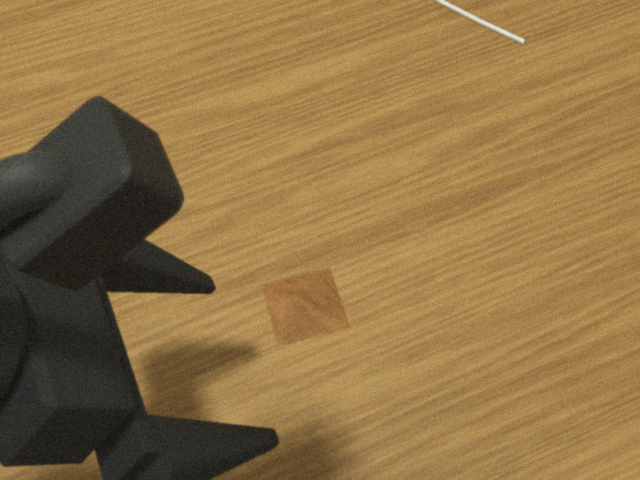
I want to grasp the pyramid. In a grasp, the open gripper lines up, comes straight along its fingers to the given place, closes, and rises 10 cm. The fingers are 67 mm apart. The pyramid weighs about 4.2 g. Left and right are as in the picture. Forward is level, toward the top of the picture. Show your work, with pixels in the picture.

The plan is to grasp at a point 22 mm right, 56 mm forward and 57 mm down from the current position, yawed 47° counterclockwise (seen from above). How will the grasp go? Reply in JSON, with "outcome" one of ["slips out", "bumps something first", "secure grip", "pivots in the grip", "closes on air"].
Open fingertips: (242, 285) and (369, 323)
Their height above the table: 9 mm
Way in: clear.
The fingers overlap it by 4 mm from their tips.
They meet a corner or a slope.
That's too steep for friction to hold.
Answer: {"outcome": "slips out"}
